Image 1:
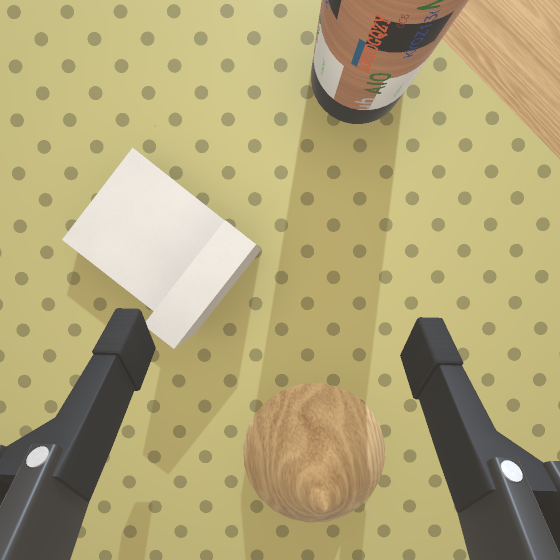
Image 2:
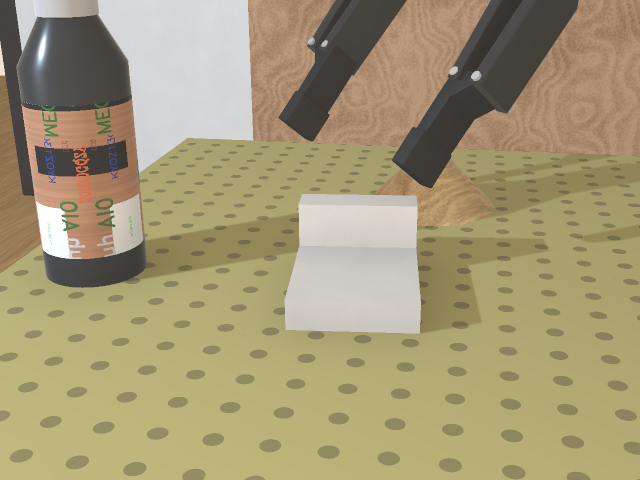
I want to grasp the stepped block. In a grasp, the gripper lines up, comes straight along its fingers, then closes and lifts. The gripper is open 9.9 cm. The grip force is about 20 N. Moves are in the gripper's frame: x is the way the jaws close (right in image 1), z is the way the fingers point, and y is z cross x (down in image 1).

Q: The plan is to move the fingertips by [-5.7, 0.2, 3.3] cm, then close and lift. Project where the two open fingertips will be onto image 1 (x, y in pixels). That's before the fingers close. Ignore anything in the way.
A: [52, 273] and [264, 280]

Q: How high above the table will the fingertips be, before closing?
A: 2.4 cm

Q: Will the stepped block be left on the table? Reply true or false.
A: false

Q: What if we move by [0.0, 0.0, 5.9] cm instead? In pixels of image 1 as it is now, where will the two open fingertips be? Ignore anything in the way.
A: [186, 241] and [376, 247]

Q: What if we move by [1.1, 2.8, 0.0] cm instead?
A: [190, 372] and [414, 378]

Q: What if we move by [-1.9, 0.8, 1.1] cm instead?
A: [119, 319] and [350, 326]

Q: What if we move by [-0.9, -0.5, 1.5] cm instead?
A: [137, 292] and [379, 299]
